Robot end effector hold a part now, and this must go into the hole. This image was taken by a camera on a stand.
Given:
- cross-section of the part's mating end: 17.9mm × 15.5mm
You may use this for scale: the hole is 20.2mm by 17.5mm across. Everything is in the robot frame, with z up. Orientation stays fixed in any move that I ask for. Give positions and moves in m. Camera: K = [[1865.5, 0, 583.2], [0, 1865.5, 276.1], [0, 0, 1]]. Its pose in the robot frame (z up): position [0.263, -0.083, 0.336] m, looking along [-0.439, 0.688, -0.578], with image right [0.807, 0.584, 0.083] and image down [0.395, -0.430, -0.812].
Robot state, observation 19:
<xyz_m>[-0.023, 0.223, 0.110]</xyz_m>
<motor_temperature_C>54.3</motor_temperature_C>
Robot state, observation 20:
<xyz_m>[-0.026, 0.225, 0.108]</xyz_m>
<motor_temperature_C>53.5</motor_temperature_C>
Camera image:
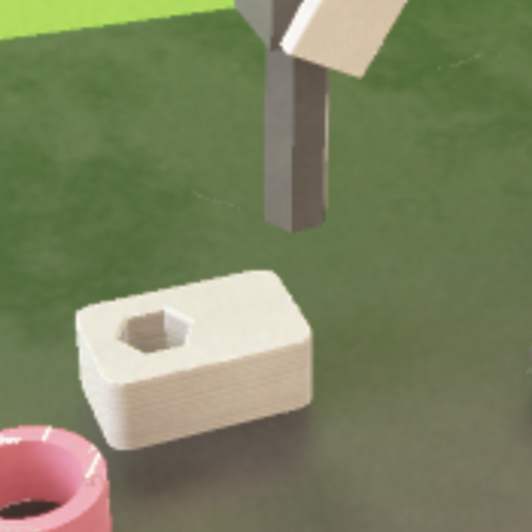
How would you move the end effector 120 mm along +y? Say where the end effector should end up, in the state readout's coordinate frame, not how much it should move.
[-0.026, 0.345, 0.108]

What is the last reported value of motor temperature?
53.5 C
